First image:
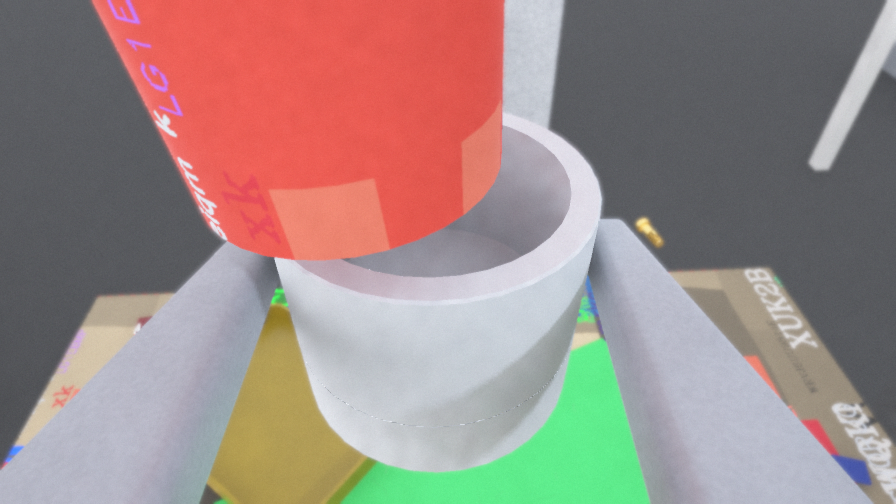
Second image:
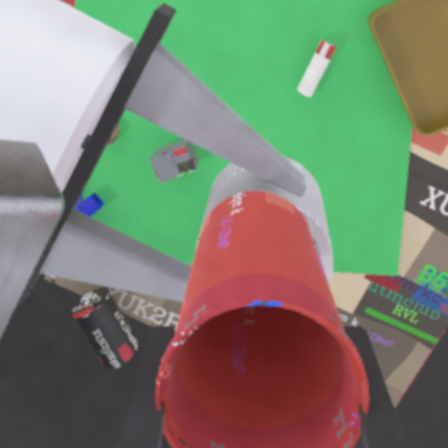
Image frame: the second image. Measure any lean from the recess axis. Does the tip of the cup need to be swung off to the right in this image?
Yes.
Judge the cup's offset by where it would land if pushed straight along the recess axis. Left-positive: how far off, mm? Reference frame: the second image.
3 mm
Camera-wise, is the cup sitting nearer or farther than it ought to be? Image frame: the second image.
nearer
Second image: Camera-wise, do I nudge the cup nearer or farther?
farther
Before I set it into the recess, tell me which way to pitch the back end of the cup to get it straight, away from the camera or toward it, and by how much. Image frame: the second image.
Away from the camera by 3°
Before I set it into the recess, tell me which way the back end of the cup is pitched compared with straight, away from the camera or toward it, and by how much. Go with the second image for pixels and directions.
Toward the camera by 3°
